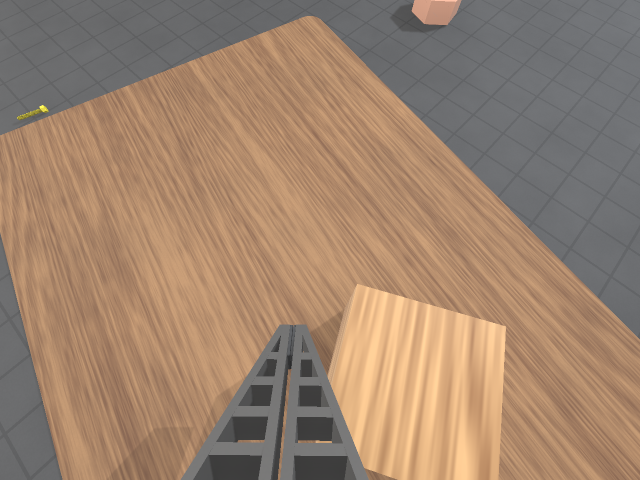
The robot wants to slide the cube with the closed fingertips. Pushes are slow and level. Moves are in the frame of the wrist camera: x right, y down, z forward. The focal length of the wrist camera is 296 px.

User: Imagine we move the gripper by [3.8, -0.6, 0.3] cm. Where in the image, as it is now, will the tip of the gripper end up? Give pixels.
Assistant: [382, 314]

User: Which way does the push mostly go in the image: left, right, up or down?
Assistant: right

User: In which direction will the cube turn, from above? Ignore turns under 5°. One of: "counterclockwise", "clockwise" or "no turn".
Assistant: clockwise
